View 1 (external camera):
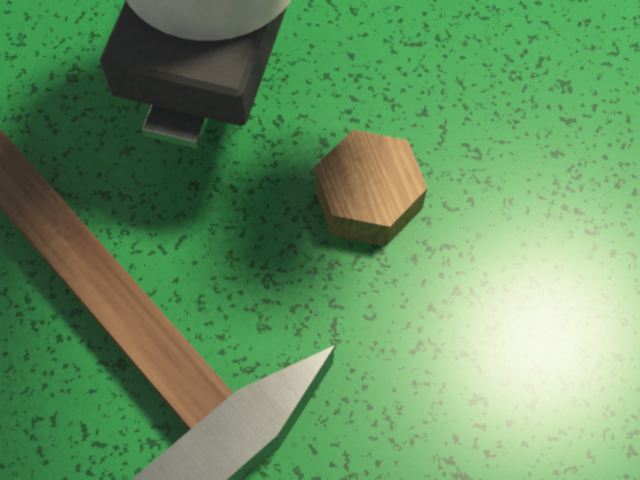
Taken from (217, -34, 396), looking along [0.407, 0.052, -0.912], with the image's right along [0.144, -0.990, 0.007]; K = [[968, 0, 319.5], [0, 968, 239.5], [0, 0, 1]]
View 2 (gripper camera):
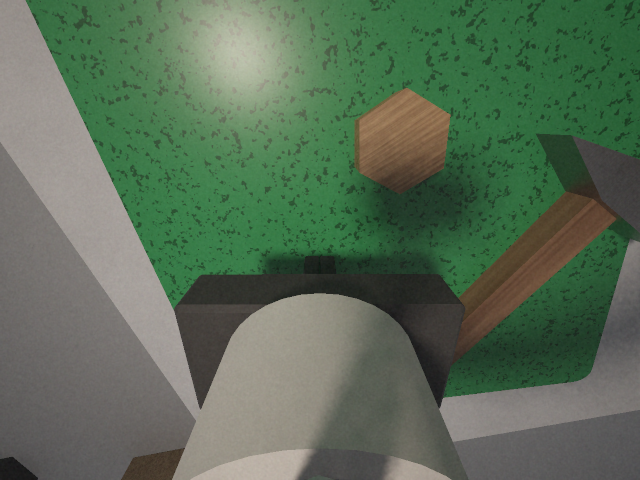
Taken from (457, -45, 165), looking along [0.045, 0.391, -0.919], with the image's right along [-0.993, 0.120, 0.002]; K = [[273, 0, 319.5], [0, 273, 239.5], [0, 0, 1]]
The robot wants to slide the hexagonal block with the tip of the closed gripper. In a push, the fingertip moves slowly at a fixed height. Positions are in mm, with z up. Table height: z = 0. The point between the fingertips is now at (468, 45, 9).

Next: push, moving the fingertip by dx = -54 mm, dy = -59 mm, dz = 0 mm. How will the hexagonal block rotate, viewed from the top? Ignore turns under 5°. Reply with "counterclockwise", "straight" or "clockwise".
counterclockwise

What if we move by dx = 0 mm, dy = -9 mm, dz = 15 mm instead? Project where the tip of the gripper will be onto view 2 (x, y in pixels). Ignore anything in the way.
(317, 273)

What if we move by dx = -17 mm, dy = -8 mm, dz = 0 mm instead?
(344, 259)
